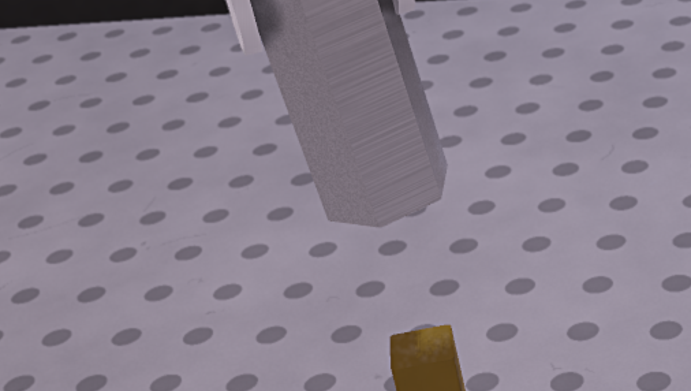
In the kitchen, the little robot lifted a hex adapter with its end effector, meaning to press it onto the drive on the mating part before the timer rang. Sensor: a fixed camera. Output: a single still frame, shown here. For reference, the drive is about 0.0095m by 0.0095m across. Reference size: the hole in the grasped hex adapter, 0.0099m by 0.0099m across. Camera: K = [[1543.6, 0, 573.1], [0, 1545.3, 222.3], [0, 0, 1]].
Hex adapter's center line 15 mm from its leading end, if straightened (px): (367, 102)
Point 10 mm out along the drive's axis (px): (408, 291)

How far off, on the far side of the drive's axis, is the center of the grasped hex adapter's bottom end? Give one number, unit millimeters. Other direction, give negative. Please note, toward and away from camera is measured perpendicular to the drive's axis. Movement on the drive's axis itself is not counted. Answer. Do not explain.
7.2
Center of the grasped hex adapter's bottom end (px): (389, 194)
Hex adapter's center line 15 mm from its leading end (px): (358, 104)
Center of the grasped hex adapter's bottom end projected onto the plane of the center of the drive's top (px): (419, 320)
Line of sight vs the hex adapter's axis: 63°
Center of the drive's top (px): (421, 346)
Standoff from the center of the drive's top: 22.5 mm

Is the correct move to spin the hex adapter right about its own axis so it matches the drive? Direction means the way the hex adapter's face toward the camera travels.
No

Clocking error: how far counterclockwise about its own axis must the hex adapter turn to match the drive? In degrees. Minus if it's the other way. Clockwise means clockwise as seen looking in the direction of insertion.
-22
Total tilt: 5°
